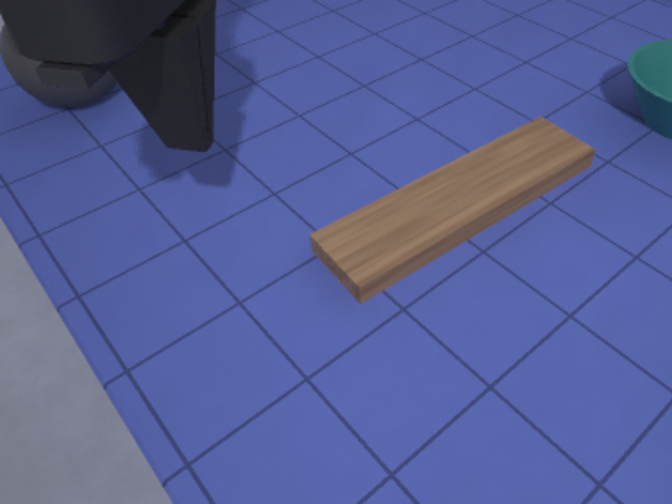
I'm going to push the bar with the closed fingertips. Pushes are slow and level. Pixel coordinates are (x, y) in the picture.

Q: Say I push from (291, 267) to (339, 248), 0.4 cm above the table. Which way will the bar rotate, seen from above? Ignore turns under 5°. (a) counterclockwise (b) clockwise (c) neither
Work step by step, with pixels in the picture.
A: In the picture, it goes mostly right.
The center of mass is at (463, 197).
The push's line passes through the center of mass.
Pushing right, through the center of mass, slides it with almost no turn.
Answer: c
